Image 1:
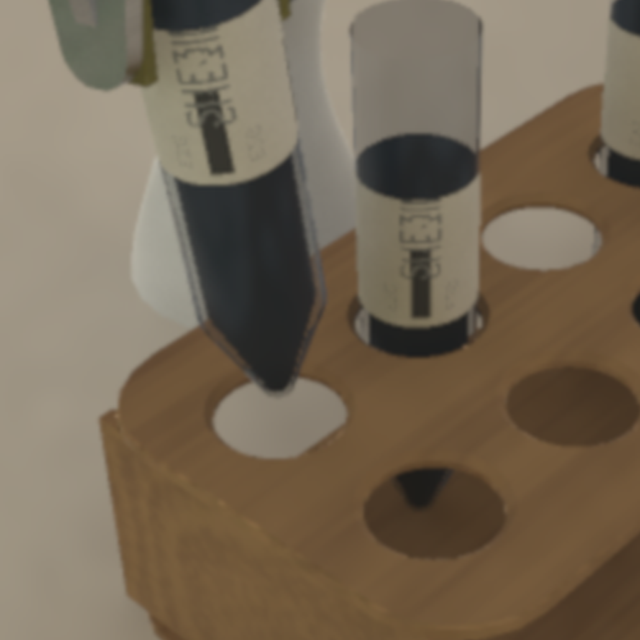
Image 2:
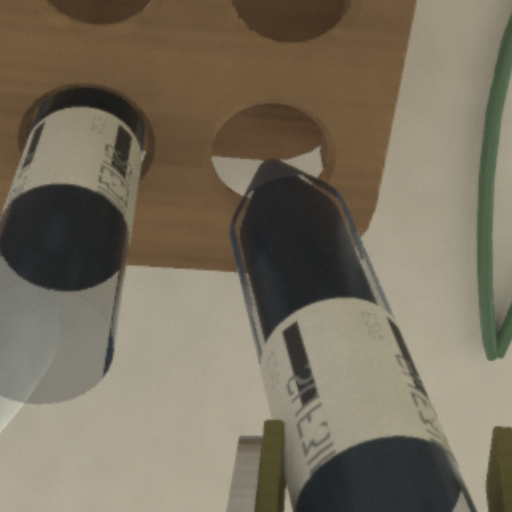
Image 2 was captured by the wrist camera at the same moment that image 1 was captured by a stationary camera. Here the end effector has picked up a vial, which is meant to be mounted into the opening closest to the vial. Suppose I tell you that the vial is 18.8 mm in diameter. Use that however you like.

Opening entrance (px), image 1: (279, 407)
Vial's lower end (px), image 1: (278, 386)
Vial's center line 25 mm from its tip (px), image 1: (252, 260)
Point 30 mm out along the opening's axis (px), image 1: (267, 243)
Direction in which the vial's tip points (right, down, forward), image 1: [0.14, 0.70, 0.70]
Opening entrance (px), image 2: (270, 158)
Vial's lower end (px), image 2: (271, 170)
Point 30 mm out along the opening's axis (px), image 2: (278, 262)
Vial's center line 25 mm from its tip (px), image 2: (300, 258)
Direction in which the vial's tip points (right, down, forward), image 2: [-0.20, -0.44, 0.88]
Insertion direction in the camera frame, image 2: [-0.07, -0.44, 0.90]
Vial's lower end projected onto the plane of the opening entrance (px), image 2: (270, 157)
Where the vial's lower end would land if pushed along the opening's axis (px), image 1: (280, 408)
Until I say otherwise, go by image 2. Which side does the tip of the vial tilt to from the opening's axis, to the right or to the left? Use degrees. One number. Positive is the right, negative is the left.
-7.4
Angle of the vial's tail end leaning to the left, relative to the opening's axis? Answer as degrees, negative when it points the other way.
-7.4
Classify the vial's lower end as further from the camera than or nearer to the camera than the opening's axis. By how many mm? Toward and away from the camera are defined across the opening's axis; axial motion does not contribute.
0.2 mm nearer
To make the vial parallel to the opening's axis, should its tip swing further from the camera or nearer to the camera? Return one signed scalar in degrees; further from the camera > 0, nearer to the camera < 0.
1.1
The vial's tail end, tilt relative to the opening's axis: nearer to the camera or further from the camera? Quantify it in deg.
1.1 deg further
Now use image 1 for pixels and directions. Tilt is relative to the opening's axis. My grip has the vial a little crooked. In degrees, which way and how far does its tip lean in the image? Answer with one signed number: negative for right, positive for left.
-5.4°
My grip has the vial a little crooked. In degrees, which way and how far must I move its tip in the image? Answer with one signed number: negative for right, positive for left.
5.4°
